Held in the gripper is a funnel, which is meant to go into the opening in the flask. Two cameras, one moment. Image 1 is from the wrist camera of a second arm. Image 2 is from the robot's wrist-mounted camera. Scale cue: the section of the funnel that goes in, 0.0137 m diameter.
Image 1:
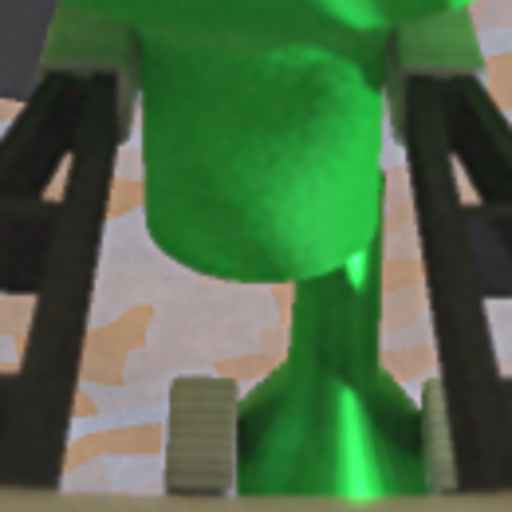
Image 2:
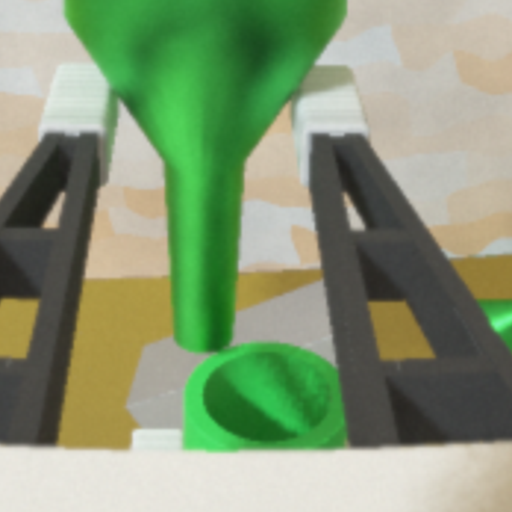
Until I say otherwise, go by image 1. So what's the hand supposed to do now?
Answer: Swing the funnel's back end 5° toward the viewer, pivoting on its tip. Shift the funnel 10.6 mm to the left and 13.4 mm toward the viewer. Then guide it straight in.
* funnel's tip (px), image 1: (344, 176)
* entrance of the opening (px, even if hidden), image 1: (261, 216)
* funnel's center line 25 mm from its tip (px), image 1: (336, 312)
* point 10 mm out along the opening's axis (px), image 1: (260, 279)
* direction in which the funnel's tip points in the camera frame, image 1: [0.01, -0.89, -0.45]
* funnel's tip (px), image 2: (203, 335)
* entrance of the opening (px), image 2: (267, 395)
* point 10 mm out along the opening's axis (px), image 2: (269, 353)
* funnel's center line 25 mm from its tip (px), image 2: (204, 217)
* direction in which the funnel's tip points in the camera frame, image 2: [-0.01, 0.94, 0.33]
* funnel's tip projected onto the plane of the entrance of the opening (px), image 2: (203, 345)
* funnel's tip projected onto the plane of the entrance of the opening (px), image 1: (345, 160)
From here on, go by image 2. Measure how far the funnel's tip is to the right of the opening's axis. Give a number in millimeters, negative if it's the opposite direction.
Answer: -11.5
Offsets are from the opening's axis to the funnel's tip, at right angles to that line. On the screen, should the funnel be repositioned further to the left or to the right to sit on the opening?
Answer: It should be repositioned further to the right.
